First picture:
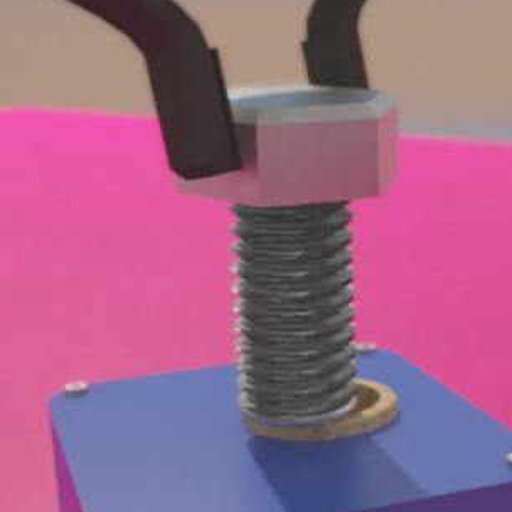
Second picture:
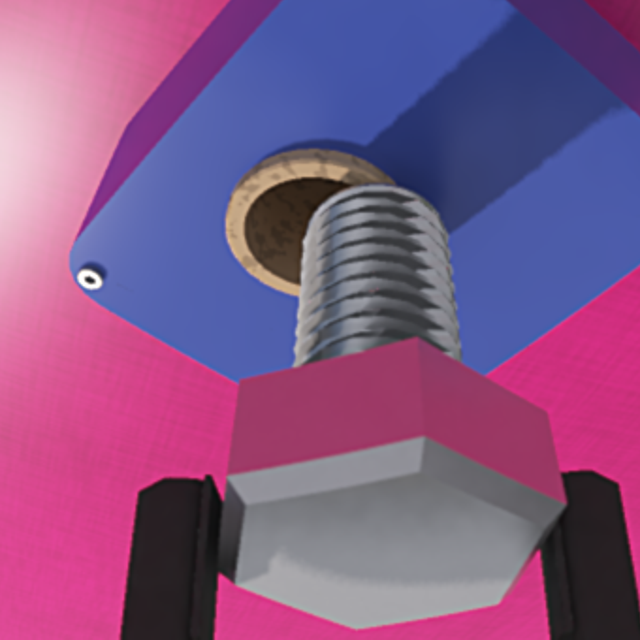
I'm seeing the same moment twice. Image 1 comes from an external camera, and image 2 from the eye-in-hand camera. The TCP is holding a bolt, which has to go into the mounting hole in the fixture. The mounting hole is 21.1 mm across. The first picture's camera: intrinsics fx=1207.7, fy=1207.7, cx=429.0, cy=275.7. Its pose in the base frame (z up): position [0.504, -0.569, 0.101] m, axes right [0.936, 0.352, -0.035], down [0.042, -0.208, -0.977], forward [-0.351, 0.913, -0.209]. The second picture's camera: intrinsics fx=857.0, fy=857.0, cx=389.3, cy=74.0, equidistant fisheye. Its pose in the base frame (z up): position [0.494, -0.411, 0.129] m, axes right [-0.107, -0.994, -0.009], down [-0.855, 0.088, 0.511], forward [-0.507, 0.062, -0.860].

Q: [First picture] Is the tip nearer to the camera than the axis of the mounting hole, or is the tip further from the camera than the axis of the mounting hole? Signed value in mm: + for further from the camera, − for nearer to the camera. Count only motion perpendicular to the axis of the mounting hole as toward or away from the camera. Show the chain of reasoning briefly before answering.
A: The first picture: tip at [298, 406], mounting hole at [319, 399]
The second picture: tip at [376, 237], mounting hole at [317, 235]
Let g be the gap along the axis, d the offset away from the first picture's camera, and s the offset to the right in the first picture
s ≈ -3.6 mm
In the first picture it looks -0.9 mm out along the axis: 0.95 g + 0.3 d = -0.9
In the second picture it looks 8.1 mm across the axis (right is positive): -0.75 d - 0.66 s = 8.1
Solving: g = 1.5 mm, d = -7.6 mm
Answer: -7.6
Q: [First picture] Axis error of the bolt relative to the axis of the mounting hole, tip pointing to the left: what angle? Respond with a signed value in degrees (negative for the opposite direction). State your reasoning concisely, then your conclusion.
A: Tip at [298, 406]
50 mm back along its center line: [288, 101]
If it were straight, that would be at [279, 99]
The difference has a component of 8.4 px to the right
At about 6.5 px/mm, that's 8.4 / 6.5 = 1.3 mm
Its tail end leans asin(1.3 / 50) = 1° that way, so its tip points to the left
Answer: 1
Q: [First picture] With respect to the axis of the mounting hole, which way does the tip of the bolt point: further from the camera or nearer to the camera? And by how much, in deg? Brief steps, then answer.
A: If it were straight, the bolt would be seen about 72° from end-on
It's seen about 69° from end-on
Its tail end leans 72 - 69 = 3° nearer to the camera, so its tip points further from the camera
Answer: 3 degrees further
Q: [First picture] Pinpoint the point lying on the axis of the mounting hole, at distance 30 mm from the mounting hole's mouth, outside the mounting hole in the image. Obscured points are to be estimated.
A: [309, 226]
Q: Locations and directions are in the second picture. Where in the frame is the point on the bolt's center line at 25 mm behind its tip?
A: [379, 370]
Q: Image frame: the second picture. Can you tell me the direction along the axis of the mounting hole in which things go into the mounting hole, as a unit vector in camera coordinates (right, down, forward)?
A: [0.01, -0.51, 0.86]
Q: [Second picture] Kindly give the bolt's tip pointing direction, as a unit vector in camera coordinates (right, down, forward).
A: [-0.03, -0.46, 0.89]
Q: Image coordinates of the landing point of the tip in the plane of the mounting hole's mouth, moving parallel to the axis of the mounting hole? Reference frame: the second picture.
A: [376, 230]
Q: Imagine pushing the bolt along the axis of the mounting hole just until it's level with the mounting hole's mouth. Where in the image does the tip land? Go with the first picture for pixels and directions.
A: [298, 414]
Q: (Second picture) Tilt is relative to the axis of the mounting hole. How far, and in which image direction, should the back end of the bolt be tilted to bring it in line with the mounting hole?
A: 2° to the left
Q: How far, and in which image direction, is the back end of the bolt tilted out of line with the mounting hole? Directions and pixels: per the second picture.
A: 2° to the right
